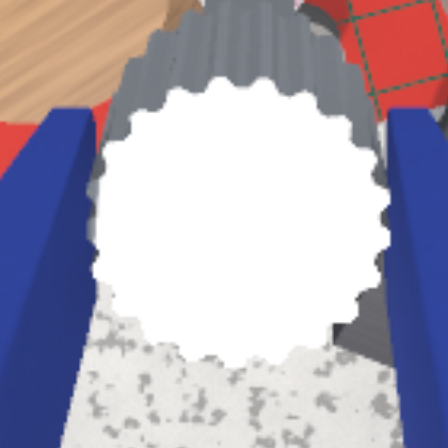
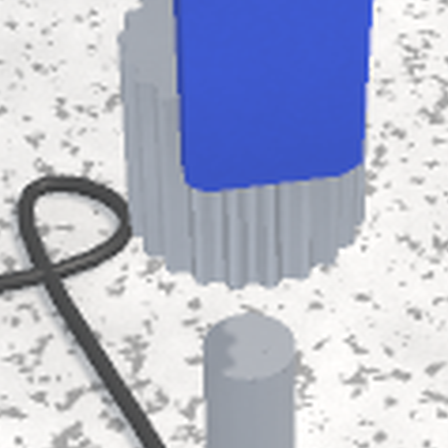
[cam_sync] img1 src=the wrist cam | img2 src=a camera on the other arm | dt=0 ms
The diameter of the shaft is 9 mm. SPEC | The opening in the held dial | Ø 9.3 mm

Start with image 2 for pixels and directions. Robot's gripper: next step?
It's lined up and straight, so guide it straight on.
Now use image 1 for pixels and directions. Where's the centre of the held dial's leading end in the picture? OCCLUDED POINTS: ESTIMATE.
(242, 129)
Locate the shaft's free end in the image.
(245, 64)
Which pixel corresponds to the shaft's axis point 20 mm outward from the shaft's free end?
(240, 140)
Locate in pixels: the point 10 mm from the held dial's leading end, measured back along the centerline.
(240, 174)
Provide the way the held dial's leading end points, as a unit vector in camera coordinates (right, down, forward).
[-0.01, -0.19, 0.98]
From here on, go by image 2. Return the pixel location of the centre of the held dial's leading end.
(246, 209)
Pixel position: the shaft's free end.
(249, 345)
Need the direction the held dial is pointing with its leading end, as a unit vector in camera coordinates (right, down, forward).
[0.04, 0.70, 0.71]
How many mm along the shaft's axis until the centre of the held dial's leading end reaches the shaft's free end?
17 mm
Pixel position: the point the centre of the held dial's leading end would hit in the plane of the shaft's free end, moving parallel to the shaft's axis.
(249, 345)
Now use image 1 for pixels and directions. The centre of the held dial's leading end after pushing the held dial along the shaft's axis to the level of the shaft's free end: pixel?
(246, 64)
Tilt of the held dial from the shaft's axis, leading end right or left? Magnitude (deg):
0 degrees
